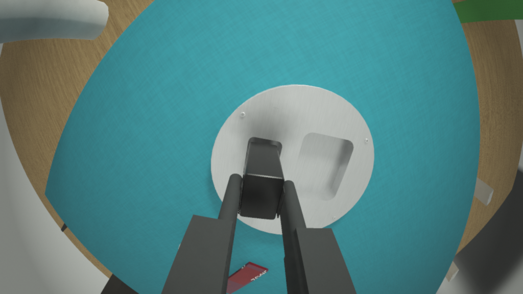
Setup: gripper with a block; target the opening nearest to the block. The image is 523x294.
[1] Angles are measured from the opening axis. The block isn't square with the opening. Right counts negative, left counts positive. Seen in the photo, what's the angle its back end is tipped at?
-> -2°

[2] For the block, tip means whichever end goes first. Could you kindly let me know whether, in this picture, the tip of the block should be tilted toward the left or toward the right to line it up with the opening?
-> The tip should be tilted toward the right.

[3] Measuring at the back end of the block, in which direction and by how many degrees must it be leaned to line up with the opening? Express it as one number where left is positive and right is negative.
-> +2°
